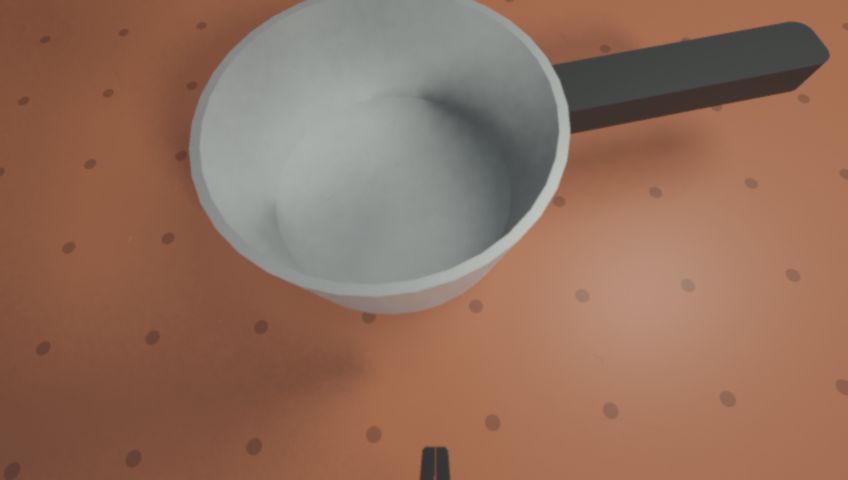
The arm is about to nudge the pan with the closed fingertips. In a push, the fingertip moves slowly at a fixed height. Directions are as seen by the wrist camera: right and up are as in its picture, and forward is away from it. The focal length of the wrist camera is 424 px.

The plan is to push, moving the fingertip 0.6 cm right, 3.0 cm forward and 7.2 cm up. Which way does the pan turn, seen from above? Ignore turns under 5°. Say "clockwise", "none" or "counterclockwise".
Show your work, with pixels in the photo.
The push goes from [435, 450] to [450, 215].
In the photo, it goes mostly up.
The center of mass is at [405, 165]. Projected to the push's height, it's at [404, 152].
The push's line passes right of the center of mass.
Pushing up, right of the center of mass, turns it counterclockwise.
Answer: counterclockwise

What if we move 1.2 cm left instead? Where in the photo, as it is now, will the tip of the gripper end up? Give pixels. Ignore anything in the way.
[394, 450]

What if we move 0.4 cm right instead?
[450, 450]
